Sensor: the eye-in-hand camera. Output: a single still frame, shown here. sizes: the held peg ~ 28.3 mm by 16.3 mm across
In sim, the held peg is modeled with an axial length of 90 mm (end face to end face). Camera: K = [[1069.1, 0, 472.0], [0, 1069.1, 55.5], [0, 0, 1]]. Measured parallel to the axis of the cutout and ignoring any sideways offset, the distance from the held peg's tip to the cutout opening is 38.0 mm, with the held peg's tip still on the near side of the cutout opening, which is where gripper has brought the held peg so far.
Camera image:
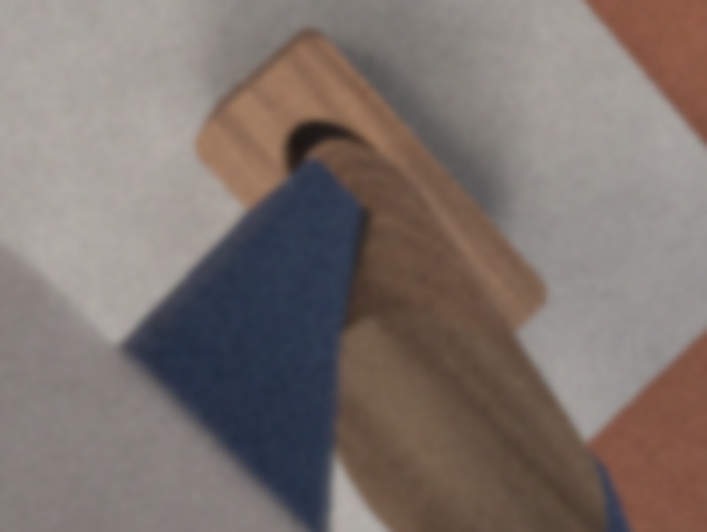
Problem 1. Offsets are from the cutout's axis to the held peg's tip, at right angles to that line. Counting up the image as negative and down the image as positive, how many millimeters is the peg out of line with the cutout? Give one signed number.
-1.9 mm
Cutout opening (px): (345, 181)
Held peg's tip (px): (372, 212)
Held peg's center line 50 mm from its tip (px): (408, 305)
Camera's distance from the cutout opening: 21.1 cm
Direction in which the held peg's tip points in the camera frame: [-0.17, -0.07, 0.98]
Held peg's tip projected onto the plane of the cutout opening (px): (356, 171)
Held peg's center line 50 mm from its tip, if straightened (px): (408, 305)
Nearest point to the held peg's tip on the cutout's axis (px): (358, 225)
